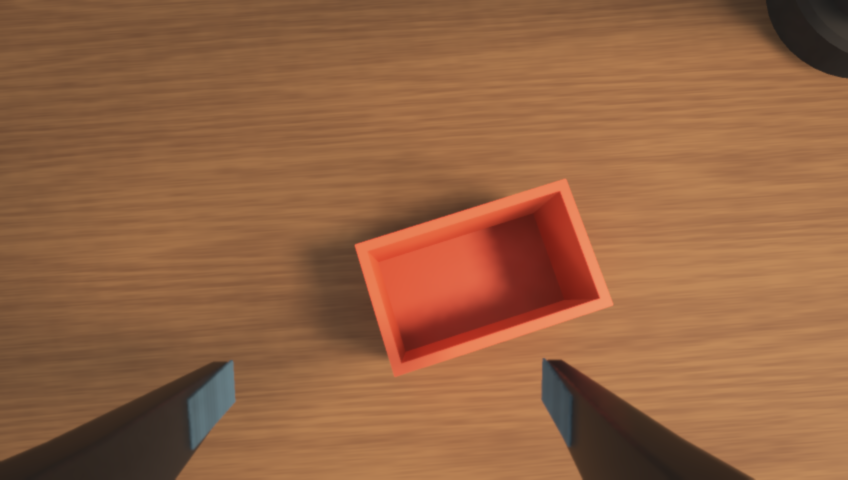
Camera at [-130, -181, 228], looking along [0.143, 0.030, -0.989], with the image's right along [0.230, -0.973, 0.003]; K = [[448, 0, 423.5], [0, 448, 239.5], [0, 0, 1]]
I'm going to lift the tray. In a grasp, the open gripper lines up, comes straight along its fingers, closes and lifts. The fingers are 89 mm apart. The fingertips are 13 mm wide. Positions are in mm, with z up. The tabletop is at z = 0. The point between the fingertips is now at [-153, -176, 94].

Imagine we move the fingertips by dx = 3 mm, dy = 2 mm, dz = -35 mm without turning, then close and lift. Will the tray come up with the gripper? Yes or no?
No

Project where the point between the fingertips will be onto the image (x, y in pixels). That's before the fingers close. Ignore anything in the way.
[392, 354]

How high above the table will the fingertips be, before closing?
59 mm

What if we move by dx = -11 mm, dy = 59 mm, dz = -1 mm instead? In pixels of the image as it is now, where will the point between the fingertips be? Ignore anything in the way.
[182, 368]

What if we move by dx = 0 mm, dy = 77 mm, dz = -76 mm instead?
[238, 313]

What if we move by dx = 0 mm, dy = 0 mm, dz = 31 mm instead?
[377, 402]

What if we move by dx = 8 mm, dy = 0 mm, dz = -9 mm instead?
[397, 349]

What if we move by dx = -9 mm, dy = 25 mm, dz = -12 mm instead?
[308, 382]

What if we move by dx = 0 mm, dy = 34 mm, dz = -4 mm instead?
[280, 350]

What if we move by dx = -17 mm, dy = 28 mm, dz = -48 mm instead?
[319, 386]

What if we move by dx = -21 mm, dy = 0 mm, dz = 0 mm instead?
[370, 454]
